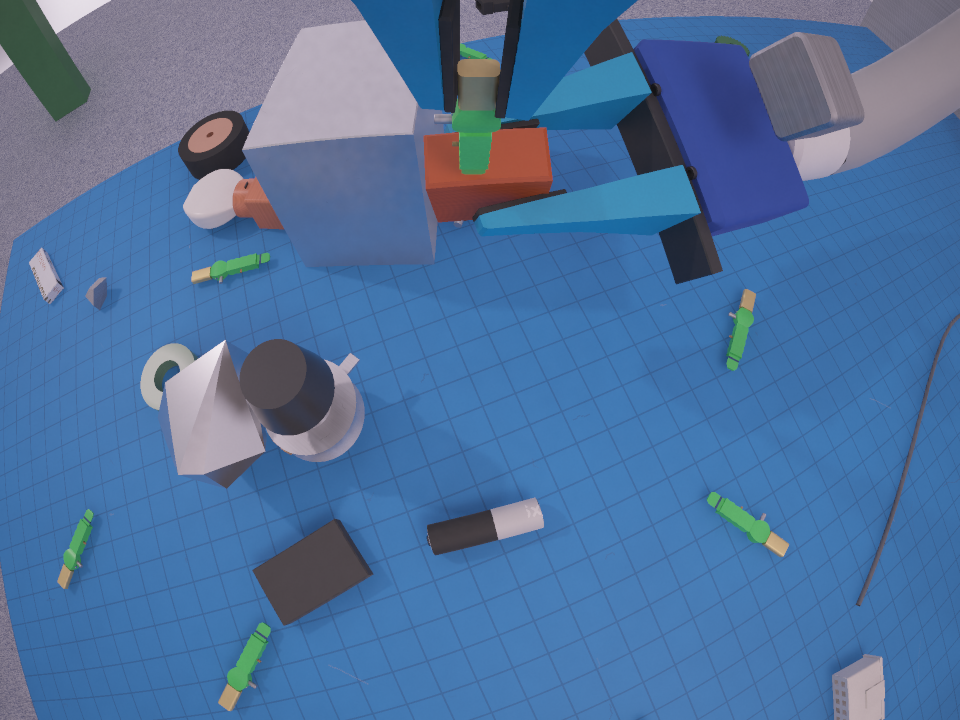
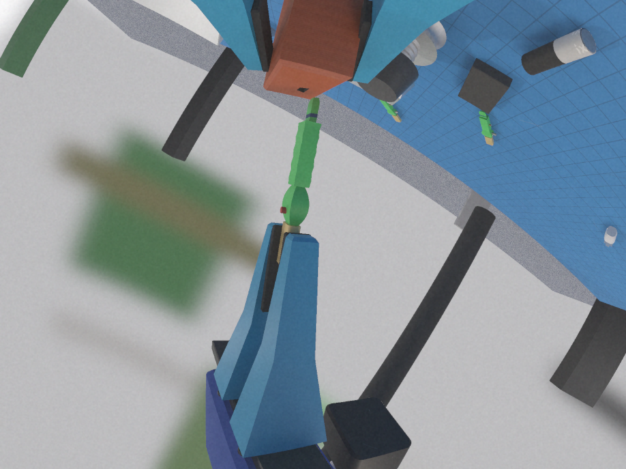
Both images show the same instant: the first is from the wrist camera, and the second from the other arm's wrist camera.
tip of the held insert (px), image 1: (473, 172)
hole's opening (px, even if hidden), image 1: (473, 161)
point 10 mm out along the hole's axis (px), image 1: (471, 147)
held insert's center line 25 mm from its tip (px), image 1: (475, 133)
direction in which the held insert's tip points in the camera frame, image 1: [-0.03, 0.01, 1.00]
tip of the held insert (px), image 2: (314, 98)
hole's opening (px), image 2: (302, 89)
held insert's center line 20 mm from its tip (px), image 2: (302, 160)
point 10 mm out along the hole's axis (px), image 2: (296, 120)
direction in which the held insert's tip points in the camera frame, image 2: [0.18, -0.97, -0.18]
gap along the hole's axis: 2 mm
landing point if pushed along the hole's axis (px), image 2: (315, 92)
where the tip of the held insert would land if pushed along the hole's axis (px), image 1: (473, 174)
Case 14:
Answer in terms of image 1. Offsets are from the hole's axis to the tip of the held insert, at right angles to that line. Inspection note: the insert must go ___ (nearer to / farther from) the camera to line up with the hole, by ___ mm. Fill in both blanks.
Farther from, 4 mm
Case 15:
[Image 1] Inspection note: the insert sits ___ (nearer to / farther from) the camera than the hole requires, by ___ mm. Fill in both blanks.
Nearer to, 4 mm
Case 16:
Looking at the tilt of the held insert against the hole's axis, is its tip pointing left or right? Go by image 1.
left
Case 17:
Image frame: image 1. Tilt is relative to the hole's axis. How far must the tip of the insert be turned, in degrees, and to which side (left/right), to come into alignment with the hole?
3 degrees, right
